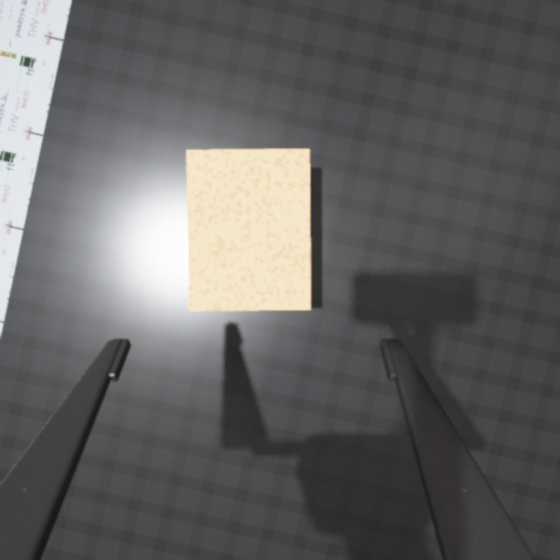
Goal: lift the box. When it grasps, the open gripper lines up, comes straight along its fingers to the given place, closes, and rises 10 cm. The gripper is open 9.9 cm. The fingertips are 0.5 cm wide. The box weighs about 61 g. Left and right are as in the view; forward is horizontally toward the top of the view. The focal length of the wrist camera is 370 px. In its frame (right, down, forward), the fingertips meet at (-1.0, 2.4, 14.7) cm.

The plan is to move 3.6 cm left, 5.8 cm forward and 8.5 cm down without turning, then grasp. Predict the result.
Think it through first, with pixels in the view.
Open fingertips: (127, 223) and (286, 223)
Their height above the table: 2.2 cm
Way in: a finger hits the box at (287, 243).
Answer: A finger hits the box on the way in.

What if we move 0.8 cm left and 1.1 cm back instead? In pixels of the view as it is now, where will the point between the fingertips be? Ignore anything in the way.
(233, 367)

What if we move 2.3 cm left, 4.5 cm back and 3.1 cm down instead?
(212, 422)

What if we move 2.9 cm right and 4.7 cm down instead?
(317, 324)

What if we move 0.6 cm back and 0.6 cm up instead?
(254, 359)

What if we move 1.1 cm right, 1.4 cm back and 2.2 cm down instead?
(281, 362)

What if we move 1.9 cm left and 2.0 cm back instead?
(206, 390)

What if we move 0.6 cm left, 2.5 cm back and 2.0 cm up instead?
(233, 424)
